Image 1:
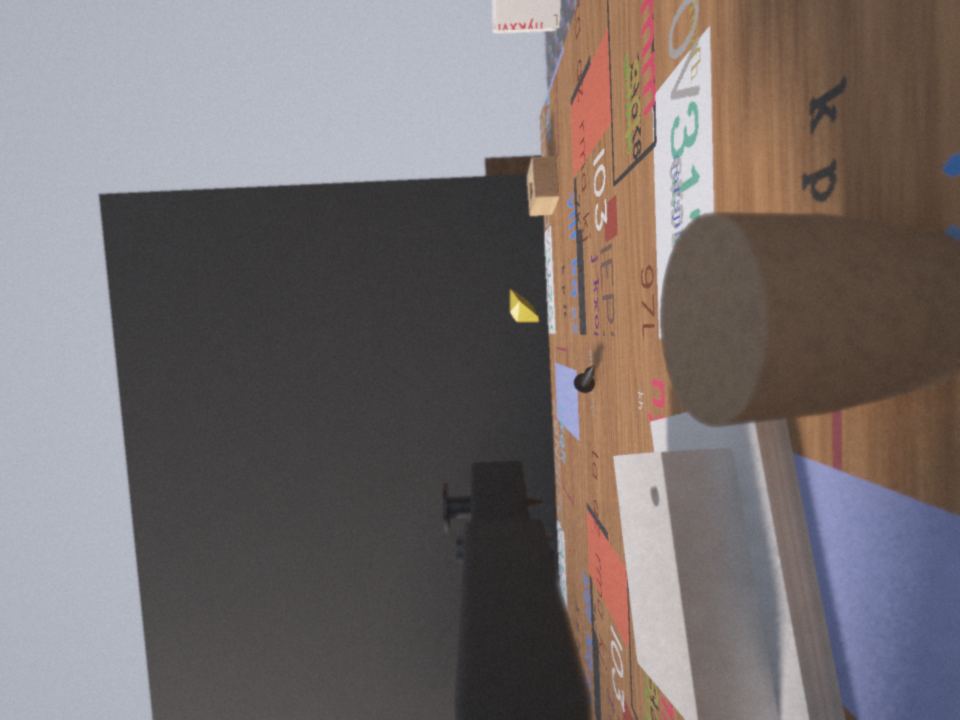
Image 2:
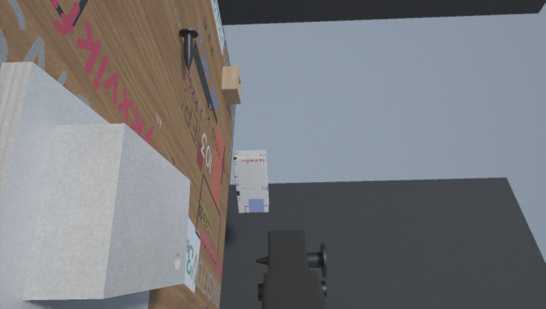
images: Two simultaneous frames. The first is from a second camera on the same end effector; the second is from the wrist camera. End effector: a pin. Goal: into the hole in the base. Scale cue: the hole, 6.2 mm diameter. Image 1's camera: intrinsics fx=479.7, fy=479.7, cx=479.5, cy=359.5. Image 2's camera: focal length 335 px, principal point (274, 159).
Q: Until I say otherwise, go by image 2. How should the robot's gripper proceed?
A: It's lined up and straight, so push it straight in.
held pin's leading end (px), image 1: (542, 502)
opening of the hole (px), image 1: (654, 494)
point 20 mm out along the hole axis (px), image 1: (580, 499)
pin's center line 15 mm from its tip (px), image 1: (486, 505)
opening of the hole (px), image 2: (177, 262)
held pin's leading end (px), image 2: (255, 260)
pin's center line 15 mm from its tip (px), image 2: (295, 260)
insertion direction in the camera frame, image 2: [-1.00, 0.03, 0.03]
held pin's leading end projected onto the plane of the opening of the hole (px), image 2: (177, 262)
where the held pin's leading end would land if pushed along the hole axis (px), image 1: (655, 495)

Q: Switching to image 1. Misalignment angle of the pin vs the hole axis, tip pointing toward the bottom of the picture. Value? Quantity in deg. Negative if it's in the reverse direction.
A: 0

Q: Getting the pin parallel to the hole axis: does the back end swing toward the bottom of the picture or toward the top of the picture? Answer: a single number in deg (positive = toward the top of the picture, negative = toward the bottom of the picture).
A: 0

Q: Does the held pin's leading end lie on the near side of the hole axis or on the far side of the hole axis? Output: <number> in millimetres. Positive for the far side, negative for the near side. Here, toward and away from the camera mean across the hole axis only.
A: -0.2
